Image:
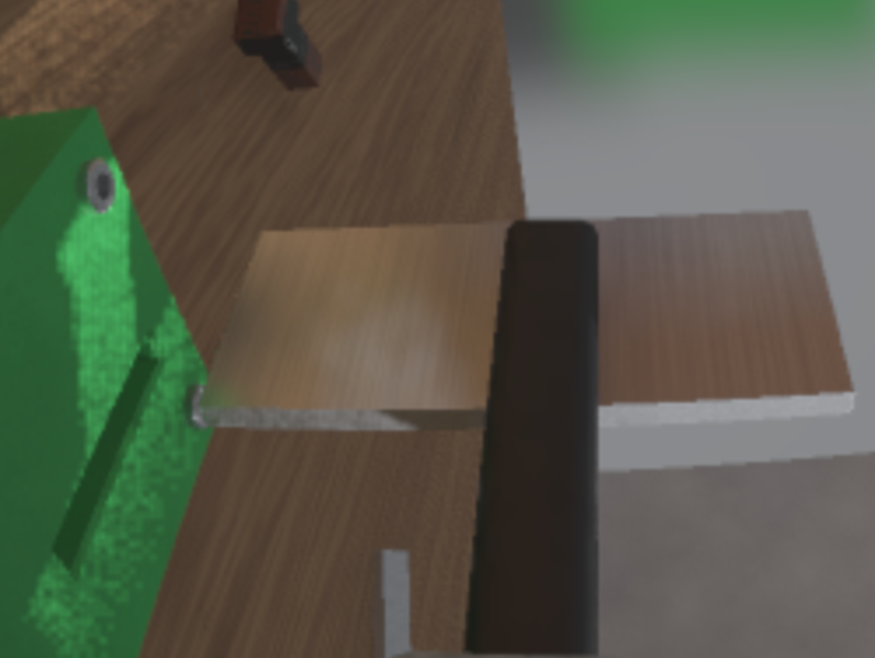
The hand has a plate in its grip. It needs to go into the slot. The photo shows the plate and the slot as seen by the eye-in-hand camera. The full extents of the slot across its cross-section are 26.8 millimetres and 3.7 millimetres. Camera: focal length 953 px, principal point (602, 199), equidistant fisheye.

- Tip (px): (234, 321)
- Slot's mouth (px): (113, 446)
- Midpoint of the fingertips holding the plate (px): (554, 278)
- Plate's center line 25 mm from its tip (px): (459, 318)
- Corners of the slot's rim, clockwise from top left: (150, 335), (162, 360), (75, 573), (56, 549)
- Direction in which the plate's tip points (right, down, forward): [-1.00, 0.04, 0.03]
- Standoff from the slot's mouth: 6.4 mm
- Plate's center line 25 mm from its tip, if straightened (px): (458, 314)
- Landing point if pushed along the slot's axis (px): (183, 322)
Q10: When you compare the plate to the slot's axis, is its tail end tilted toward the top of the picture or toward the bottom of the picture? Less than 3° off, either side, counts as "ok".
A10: ok
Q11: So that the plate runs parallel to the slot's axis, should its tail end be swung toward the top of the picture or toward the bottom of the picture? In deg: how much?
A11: 0.8° up
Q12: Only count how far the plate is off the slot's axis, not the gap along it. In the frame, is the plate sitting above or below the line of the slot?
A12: Above
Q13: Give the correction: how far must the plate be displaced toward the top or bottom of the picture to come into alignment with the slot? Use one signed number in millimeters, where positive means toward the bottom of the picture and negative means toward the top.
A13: +12.6 mm
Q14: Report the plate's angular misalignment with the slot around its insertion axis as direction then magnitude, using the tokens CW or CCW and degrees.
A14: CCW 2.7
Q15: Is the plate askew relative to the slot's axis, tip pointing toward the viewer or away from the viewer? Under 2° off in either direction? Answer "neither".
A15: neither
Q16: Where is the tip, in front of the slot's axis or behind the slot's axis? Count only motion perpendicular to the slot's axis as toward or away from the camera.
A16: Behind
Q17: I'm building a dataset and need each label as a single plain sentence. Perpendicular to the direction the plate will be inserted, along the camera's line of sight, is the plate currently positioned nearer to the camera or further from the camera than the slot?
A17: It is positioned further from the camera.
